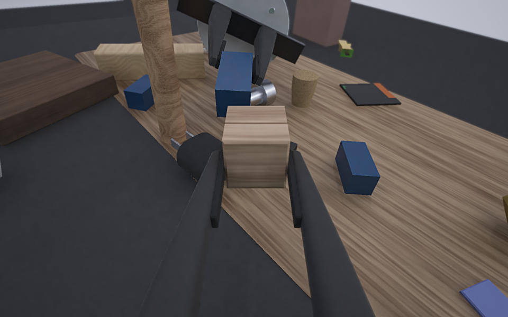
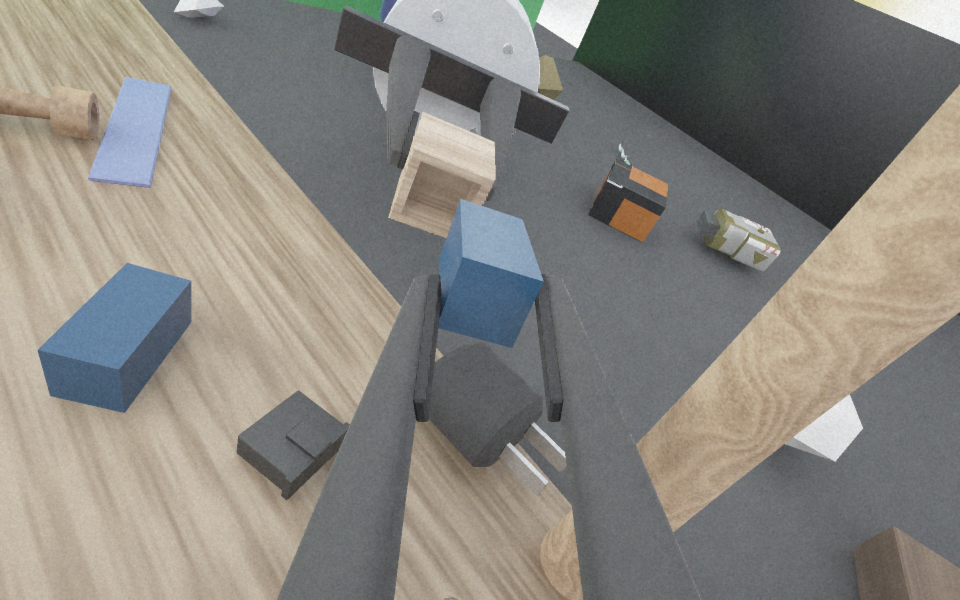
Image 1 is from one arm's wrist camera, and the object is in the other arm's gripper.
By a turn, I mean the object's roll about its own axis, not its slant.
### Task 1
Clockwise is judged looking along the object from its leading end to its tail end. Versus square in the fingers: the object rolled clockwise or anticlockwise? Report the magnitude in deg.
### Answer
20° anticlockwise
